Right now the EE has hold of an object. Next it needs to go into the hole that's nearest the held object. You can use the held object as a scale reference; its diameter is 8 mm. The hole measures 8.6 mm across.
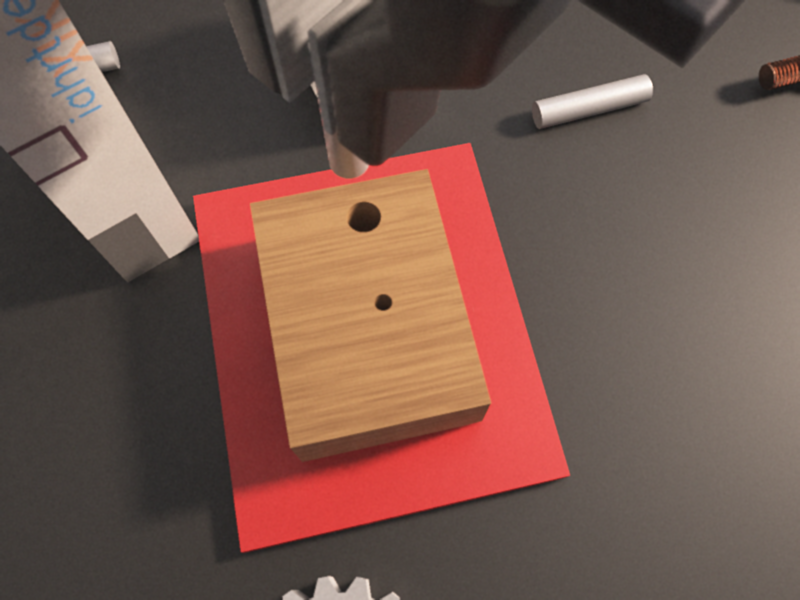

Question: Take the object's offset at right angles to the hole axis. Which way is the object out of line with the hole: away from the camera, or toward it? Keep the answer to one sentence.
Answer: It is out of line toward the camera.
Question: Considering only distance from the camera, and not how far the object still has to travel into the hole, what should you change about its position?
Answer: Move it farther from the camera
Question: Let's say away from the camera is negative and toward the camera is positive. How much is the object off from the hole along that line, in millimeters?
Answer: +5 mm
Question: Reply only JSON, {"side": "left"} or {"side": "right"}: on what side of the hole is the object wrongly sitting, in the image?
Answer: {"side": "left"}
